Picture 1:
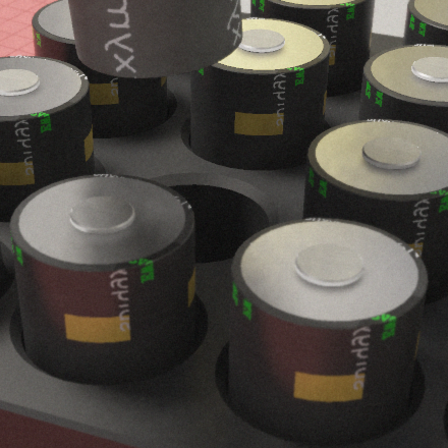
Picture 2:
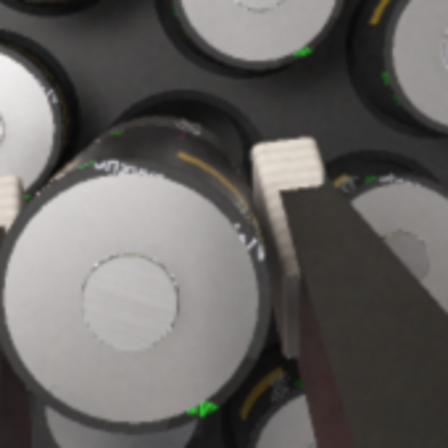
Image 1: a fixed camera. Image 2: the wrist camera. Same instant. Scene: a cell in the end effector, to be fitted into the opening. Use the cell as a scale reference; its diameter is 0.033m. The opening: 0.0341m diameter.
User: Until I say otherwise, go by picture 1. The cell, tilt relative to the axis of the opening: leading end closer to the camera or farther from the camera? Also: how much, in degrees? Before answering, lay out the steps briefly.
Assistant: If it were straight, the cell would be seen about 67° from end-on
It's seen about 67° from end-on
Its tail end leans 67 - 67 = 0°
So: 0 degrees

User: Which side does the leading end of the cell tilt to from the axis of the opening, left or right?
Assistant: right

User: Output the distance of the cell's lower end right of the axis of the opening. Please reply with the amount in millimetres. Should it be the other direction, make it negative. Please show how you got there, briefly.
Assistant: Leading end at (160, 43), opening at (192, 215)
Gap along the axis ≈ 39.3 mm
Pushed straight in, it lands at (164, 214)
Its miss has a component of 28.5 px left
Scale that way ≈ 4.53 px/mm
Offset = 28.5 / 4.53 = 6.3 mm
So: -6.3
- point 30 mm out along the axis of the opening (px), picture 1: (192, 87)
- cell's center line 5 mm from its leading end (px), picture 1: (157, 18)
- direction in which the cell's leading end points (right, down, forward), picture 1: [0.08, 0.77, 0.64]
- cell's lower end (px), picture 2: (159, 210)
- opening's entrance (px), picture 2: (182, 180)
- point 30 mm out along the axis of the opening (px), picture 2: (191, 201)
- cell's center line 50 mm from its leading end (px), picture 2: (137, 278)
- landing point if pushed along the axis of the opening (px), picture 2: (152, 181)
